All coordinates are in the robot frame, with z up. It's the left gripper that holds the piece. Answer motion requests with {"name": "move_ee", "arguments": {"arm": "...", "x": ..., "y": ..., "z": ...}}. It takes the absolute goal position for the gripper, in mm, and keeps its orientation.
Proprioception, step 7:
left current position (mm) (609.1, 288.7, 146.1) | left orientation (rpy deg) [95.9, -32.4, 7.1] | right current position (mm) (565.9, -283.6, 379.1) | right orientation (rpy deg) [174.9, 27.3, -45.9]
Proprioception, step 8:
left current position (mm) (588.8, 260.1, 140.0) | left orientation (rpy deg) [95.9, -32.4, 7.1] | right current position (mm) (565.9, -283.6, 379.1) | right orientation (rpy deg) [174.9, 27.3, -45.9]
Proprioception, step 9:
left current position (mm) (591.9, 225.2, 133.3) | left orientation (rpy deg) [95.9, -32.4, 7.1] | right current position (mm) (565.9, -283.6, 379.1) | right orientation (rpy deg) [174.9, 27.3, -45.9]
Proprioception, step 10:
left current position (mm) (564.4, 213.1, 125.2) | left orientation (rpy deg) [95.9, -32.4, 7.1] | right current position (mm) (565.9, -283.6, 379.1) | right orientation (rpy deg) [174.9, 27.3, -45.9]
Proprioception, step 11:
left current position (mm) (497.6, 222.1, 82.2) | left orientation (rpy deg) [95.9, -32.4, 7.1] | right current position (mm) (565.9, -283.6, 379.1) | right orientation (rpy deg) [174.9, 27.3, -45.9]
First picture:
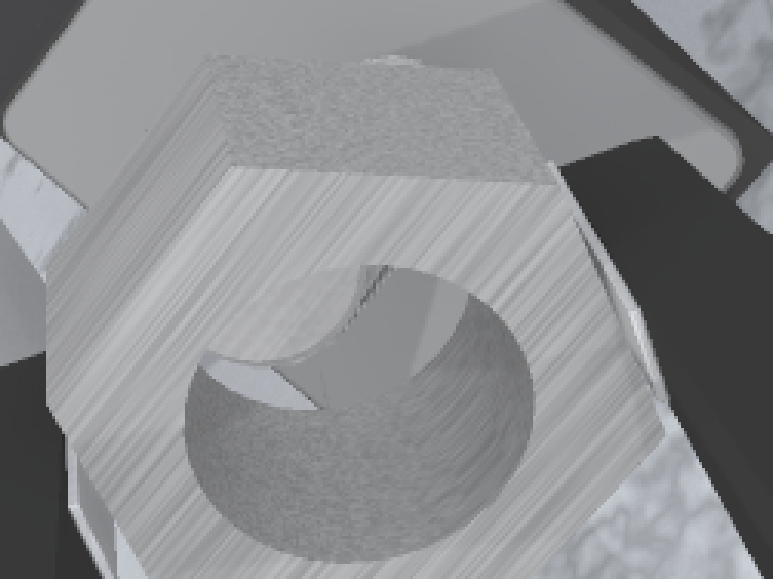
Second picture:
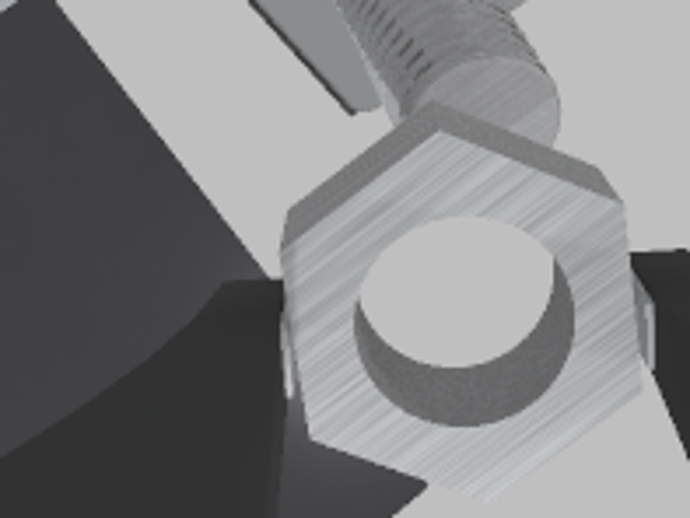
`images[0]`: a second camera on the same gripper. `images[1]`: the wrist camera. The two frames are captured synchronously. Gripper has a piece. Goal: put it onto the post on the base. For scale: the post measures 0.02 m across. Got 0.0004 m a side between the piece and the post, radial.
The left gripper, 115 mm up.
{"name": "move_ee", "arguments": {"arm": "left", "x": 497.6, "y": 222.1, "z": 197.2}}
